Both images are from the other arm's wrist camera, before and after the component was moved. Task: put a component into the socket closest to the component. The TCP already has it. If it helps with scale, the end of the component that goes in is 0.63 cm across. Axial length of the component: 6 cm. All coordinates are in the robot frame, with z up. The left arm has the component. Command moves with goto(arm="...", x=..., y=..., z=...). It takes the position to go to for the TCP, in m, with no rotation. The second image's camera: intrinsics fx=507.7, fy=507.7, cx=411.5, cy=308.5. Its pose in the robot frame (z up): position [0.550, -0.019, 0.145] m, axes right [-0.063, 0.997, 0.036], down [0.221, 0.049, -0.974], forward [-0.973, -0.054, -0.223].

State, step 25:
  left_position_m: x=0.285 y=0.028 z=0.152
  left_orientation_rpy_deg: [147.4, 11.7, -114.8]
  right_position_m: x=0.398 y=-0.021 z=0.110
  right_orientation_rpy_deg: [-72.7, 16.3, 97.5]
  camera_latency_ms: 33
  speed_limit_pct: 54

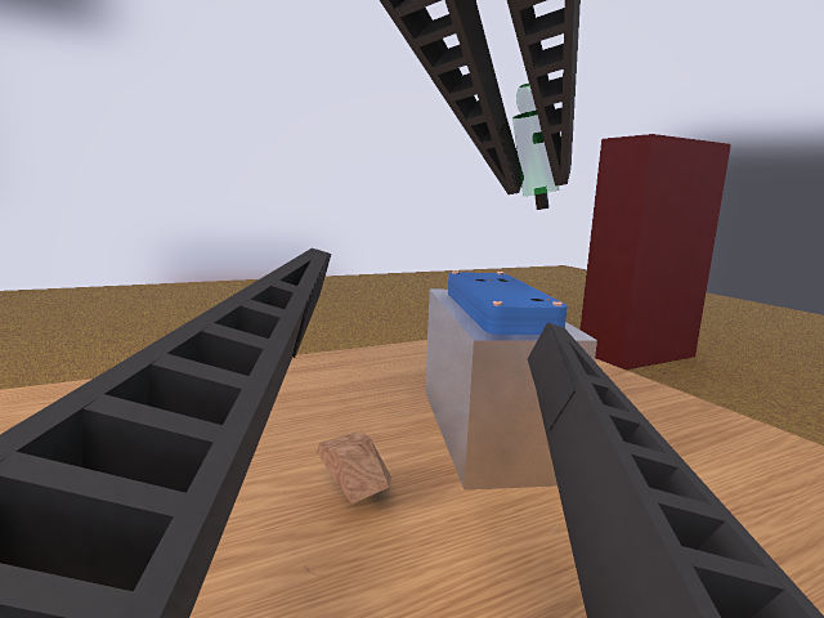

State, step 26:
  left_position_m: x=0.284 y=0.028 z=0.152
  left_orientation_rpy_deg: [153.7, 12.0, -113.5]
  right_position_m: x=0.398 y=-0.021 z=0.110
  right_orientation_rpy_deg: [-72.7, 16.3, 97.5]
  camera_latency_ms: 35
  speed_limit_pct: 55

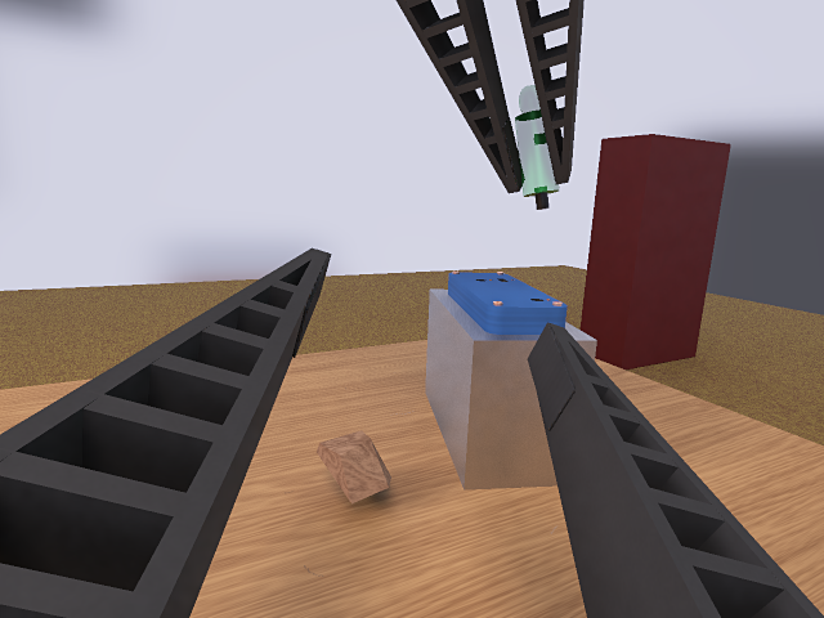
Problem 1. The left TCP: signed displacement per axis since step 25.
x=-0.001 y=0.000 z=0.000
